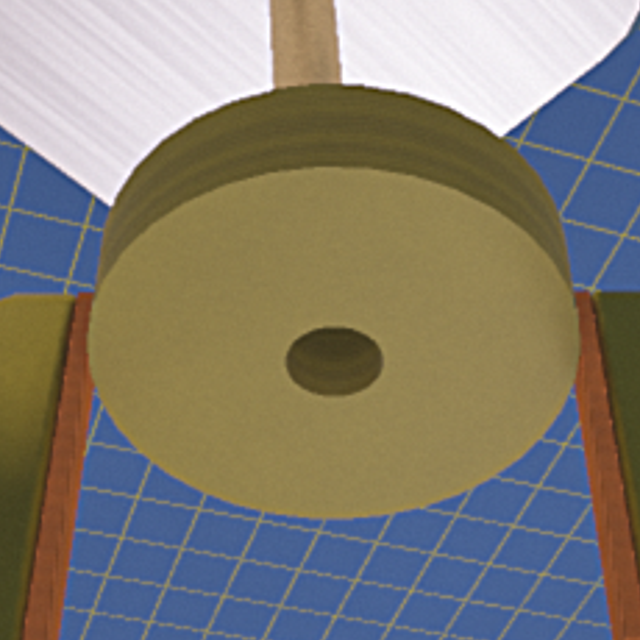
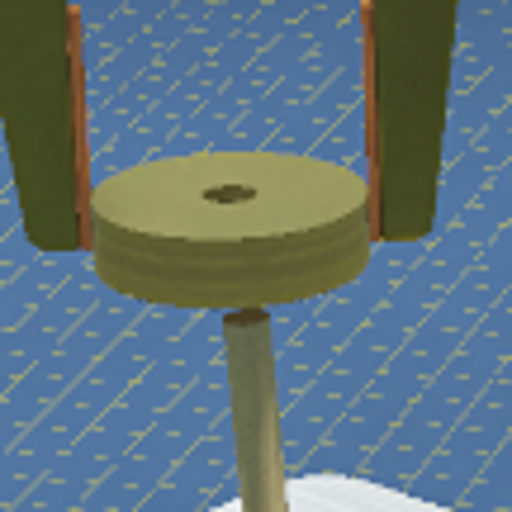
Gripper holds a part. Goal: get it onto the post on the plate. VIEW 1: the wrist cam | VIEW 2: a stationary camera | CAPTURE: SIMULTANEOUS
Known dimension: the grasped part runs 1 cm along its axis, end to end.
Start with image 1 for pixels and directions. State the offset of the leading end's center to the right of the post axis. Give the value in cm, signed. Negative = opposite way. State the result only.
0.1

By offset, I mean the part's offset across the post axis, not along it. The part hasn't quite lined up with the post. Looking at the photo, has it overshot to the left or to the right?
It has overshot to the right.

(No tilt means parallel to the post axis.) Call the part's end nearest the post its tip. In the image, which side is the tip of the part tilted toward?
Right

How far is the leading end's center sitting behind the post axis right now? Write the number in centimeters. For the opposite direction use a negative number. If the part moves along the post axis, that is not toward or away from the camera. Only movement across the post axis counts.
0.1

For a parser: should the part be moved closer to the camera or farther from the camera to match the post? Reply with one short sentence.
It should be moved closer to the camera.

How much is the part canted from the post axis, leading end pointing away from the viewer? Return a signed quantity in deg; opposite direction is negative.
-1
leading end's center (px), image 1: x=334, y=274
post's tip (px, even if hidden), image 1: x=316, y=206
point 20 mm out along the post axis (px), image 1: x=328, y=376
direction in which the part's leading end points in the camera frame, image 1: [-0.01, -0.72, 0.69]
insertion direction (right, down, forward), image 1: [-0.06, -0.70, 0.71]
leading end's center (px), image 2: x=232, y=263
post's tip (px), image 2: x=245, y=317
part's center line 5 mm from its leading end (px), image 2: x=231, y=228
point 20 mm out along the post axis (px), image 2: x=232, y=177
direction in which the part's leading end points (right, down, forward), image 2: [-0.02, 0.93, 0.36]
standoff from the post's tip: 0.7 cm
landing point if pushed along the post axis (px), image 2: x=238, y=314
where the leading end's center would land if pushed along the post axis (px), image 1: x=329, y=215

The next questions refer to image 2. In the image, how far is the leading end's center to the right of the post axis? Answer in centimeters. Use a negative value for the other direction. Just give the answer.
-0.1

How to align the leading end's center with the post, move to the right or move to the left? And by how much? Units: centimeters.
right, 0.1 cm
